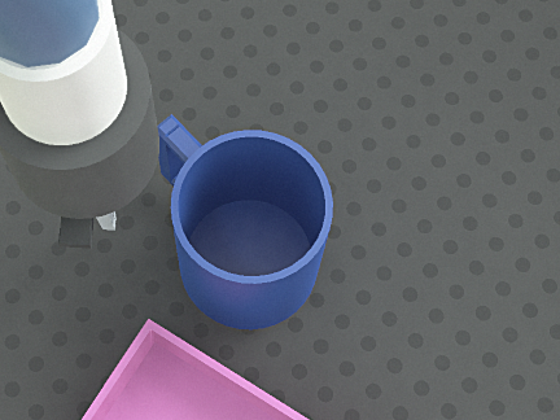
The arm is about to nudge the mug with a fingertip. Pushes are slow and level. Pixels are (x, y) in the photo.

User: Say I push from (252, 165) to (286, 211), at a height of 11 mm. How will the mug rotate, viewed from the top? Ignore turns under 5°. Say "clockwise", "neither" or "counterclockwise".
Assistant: clockwise
